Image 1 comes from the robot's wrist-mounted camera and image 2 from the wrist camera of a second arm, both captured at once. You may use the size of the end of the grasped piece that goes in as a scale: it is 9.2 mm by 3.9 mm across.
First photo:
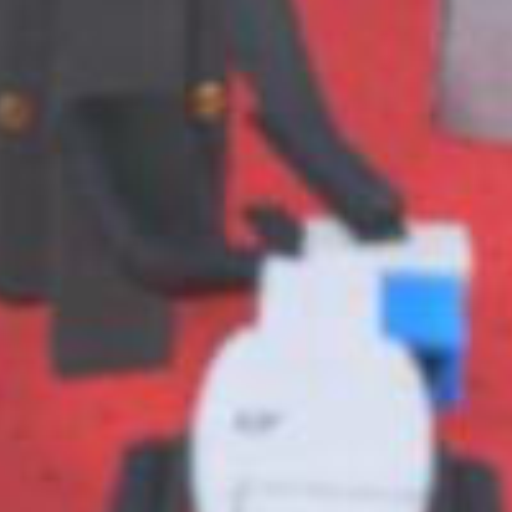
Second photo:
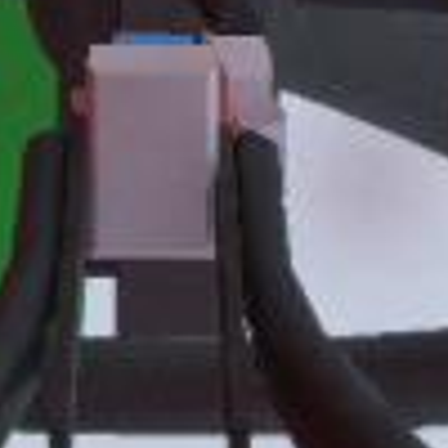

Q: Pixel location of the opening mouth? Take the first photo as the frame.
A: (392, 373)
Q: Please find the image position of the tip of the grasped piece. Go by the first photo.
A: (320, 282)
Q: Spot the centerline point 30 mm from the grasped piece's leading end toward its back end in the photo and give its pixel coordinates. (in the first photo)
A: (310, 478)
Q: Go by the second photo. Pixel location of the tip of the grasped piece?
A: (266, 163)
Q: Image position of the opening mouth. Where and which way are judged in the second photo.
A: (152, 101)
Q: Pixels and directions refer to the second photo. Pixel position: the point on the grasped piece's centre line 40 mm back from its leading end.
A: (221, 92)
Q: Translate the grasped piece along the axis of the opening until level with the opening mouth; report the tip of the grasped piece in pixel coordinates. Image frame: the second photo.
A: (270, 177)
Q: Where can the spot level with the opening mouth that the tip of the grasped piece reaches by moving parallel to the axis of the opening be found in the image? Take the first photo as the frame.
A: (320, 256)
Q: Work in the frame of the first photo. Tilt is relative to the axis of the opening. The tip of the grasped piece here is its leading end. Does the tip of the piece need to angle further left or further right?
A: Further left
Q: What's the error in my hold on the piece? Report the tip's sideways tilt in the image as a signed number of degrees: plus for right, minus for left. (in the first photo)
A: 2°
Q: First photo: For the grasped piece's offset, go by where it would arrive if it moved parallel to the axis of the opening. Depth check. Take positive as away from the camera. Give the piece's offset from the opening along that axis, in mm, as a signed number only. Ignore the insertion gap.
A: -12
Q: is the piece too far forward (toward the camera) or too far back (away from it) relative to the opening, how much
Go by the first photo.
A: too far forward, 12 mm
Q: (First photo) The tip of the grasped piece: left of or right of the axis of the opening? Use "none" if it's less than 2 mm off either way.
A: left
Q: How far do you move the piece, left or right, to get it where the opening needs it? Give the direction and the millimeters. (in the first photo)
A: 6 mm right
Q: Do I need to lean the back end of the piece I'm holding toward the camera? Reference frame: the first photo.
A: Yes.
